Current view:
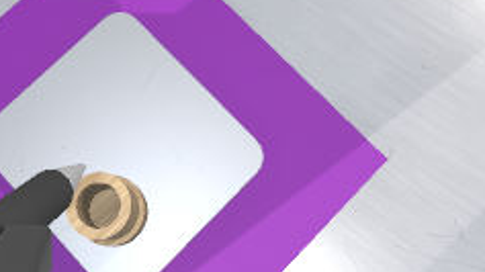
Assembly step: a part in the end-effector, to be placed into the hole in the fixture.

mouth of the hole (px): (98, 205)
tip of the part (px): (81, 167)
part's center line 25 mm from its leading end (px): (58, 185)
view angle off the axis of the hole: 8 degrees
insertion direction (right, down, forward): [0.00, 0.31, 0.95]
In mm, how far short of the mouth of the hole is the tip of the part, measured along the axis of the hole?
Unclear from nearly end-on: probably 26 to 55 mm. A look from the side would settle it.
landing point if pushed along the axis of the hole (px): (100, 179)
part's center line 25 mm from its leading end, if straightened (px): (67, 157)
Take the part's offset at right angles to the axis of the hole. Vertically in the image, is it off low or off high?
High
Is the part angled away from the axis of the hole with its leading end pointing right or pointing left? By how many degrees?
5 degrees right
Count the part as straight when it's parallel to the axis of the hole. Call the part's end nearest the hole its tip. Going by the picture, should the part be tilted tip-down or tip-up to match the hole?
tip-down
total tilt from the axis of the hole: 18 degrees
